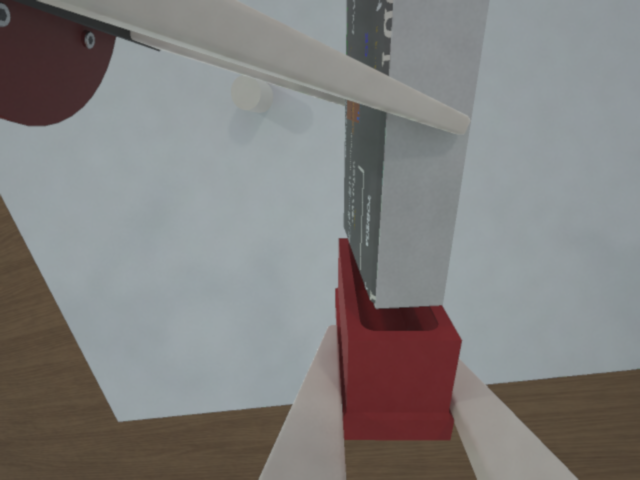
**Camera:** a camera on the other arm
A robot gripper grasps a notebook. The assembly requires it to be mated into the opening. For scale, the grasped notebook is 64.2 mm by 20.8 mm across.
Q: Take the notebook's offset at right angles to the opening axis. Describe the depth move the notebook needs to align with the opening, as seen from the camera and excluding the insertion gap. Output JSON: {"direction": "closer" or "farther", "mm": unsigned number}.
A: {"direction": "farther", "mm": 3.3}
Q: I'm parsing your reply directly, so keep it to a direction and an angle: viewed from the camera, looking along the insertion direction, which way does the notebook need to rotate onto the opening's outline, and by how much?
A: clockwise 4°
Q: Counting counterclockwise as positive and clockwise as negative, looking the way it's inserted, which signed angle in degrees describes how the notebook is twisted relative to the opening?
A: 4°
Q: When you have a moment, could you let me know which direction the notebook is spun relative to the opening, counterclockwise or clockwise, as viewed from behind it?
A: Counterclockwise
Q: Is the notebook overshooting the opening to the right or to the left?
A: left
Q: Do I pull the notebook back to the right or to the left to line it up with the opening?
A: right
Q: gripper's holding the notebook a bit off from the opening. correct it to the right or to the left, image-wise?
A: to the right
